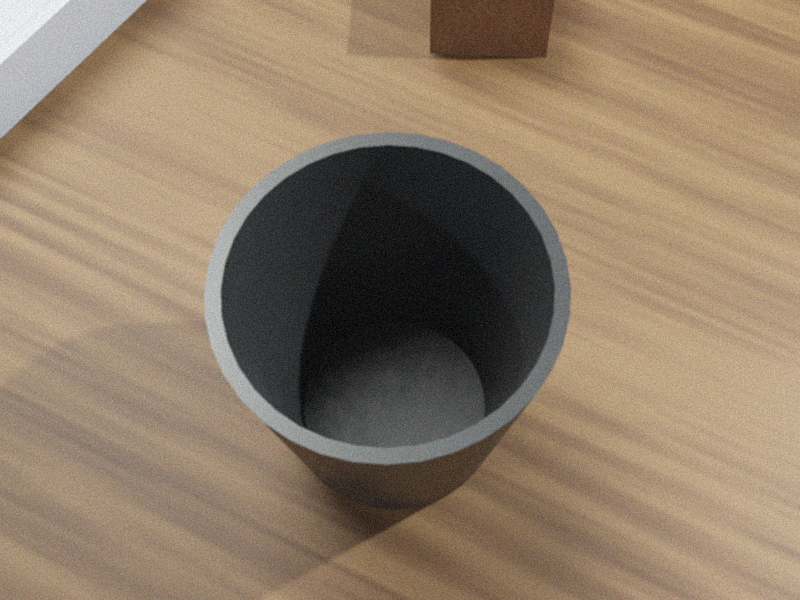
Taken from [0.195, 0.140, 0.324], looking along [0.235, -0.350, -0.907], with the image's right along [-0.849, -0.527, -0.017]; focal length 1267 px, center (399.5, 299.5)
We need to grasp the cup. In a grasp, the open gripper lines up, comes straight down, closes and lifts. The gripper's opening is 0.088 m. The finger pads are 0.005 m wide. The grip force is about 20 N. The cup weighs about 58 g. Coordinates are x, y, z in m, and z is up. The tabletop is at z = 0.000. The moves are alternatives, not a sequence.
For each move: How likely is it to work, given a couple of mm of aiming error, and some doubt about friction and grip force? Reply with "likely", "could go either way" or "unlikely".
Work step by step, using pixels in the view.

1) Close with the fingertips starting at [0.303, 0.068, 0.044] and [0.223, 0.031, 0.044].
Open fingertips: [197, 345] and [563, 385]
Their height above the table: 0.044 m
Way in: clear.
The fingers overlap it by 0.033 m from their tips.
Width at the pads: 0.078 m
Once gripped, the pads press on it head-on.
Weight: about 58 g
Center of mass: [391, 360], 0.006 m horizontally from the middle of where it's gripped
The pads can hold that.
Answer: likely

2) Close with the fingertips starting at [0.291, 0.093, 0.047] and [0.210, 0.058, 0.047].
Open fingertips: [173, 449] and [557, 501]
Their height above the table: 0.047 m
Way in: clear.
The fingers overlap it by 0.030 m from their tips.
They meet a corner or a slope.
That's too steep for friction to hold.
Answer: unlikely

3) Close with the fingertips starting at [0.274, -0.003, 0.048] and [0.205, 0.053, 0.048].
Open fingertips: [452, 175] and [587, 495]
Their height above the table: 0.048 m
Way in: clear.
The fingers overlap it by 0.029 m from their tips.
They meet a corner or a slope.
That's too steep for friction to hold.
Answer: unlikely

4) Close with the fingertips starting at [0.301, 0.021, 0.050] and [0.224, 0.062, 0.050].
Open fingertips: [309, 189] and [495, 484]
Their height above the table: 0.050 m
Way in: clear.
The fingers overlap it by 0.027 m from their tips.
Width at the pads: 0.078 m
Once gripped, the pads press on it head-on.
Weight: about 58 g
Center of mass: [391, 360], 0.003 m horizontally from the middle of where it's gripped
The pads can hold that.
Answer: likely

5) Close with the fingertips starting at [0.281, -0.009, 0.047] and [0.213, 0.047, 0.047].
Open fingertips: [440, 144] and [571, 456]
Their height above the table: 0.047 m
Way in: clear.
The fingers overlap it by 0.030 m from their tips.
They meet a corner or a slope.
That's too steep for friction to hold.
Answer: unlikely

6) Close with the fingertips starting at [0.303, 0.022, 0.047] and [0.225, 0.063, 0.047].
Open fingertips: [302, 197] and [490, 489]
Their height above the table: 0.047 m
Way in: clear.
The fingers overlap it by 0.030 m from their tips.
Width at the pads: 0.078 m
Once gripped, the pads press on it head-on.
Weight: about 58 g
Center of mass: [391, 360], 0.001 m horizontally from the middle of where it's gripped
The pads can hold that.
Answer: likely
